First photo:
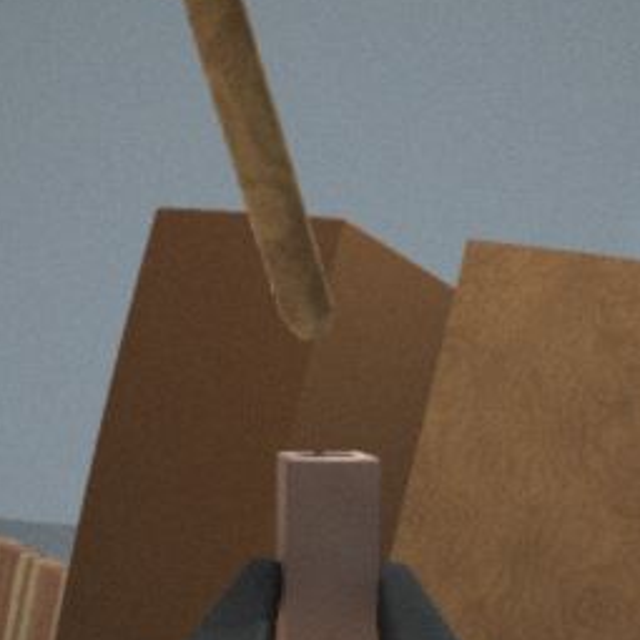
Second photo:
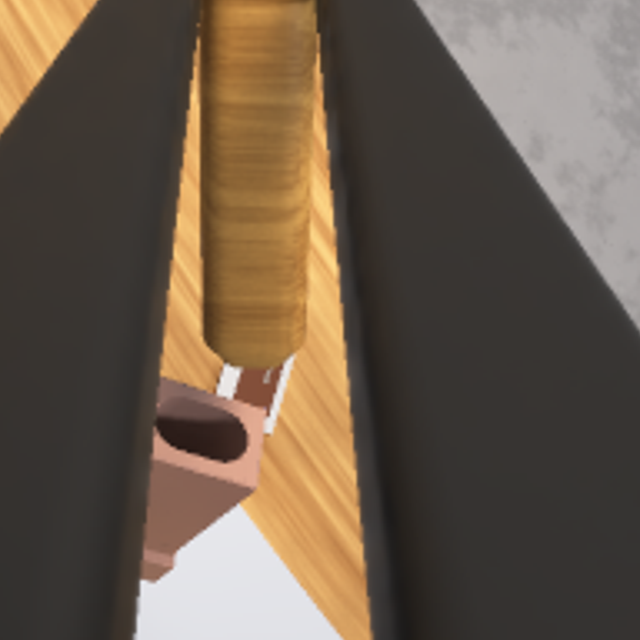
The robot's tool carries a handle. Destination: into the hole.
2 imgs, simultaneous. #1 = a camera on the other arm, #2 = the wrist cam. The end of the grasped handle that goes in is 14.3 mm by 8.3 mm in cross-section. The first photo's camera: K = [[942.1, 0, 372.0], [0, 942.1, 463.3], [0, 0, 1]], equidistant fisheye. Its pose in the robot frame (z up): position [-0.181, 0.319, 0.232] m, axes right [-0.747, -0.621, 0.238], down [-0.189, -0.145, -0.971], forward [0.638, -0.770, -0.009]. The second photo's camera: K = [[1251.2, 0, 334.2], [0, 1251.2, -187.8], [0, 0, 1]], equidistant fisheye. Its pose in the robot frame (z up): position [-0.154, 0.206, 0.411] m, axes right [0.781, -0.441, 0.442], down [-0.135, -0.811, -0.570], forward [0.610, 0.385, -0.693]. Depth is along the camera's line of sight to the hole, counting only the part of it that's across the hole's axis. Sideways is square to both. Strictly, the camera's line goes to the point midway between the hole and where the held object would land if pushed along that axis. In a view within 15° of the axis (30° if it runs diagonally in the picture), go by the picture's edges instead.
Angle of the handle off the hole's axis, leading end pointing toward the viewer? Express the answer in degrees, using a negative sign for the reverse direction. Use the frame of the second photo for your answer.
+4

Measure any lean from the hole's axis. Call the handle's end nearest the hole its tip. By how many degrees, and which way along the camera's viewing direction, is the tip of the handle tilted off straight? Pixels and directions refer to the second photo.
4° toward the camera

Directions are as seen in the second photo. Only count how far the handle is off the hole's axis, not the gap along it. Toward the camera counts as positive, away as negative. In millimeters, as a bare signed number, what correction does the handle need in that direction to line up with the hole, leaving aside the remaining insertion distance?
2

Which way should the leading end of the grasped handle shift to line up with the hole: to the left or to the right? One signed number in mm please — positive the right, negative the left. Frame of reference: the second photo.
+2

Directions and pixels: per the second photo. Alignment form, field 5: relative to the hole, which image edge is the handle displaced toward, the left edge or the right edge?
Left edge
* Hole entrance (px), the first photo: [325, 454]
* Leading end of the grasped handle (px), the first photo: [311, 328]
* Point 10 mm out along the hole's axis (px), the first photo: [326, 393]
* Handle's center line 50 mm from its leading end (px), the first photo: [221, 27]
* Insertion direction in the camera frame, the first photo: [-0.01, 1.00, 0.06]
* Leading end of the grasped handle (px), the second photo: [254, 357]
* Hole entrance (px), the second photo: [201, 429]
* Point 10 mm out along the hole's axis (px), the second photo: [228, 404]
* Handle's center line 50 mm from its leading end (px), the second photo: [257, 40]
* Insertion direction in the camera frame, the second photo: [-0.46, 0.72, 0.52]
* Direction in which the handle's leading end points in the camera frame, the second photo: [-0.04, 0.97, 0.26]
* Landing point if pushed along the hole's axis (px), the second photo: [198, 413]
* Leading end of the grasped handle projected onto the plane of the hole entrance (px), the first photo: [310, 454]

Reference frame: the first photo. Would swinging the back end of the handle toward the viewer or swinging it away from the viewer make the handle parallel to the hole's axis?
Away

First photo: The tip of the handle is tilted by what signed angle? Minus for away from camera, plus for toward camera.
-28°

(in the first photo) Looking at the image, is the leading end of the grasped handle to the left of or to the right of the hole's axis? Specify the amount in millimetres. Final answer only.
Left, 2 mm
